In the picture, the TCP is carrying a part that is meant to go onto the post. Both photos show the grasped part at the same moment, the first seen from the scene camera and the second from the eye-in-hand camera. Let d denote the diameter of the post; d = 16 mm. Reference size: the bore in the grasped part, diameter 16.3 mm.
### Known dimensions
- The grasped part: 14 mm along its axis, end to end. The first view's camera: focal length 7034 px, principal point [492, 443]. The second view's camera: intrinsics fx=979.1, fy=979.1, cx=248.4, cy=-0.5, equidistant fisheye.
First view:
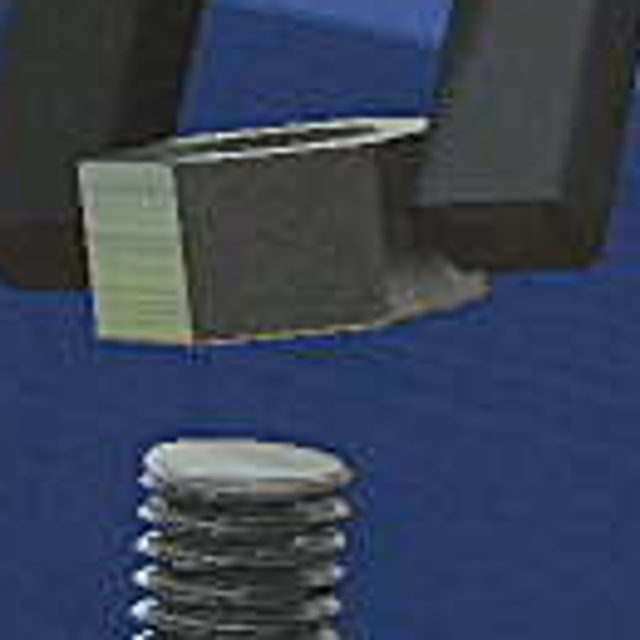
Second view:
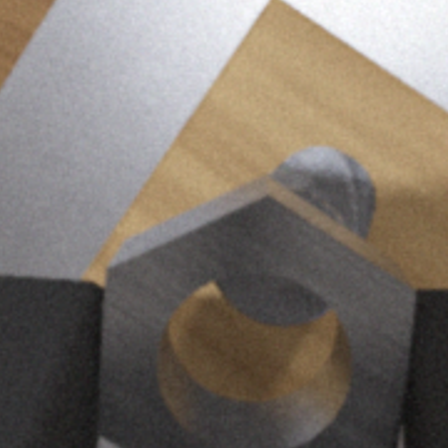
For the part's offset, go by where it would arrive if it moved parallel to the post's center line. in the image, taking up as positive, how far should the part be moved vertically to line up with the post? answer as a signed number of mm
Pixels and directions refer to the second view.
+4.2 mm
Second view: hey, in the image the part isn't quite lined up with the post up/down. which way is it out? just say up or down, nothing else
down
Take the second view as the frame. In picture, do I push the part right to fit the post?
Yes
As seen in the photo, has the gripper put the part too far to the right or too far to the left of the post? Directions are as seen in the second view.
It has put it too far to the left.
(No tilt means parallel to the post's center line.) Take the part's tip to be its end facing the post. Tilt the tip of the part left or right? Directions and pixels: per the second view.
Right
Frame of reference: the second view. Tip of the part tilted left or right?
Left
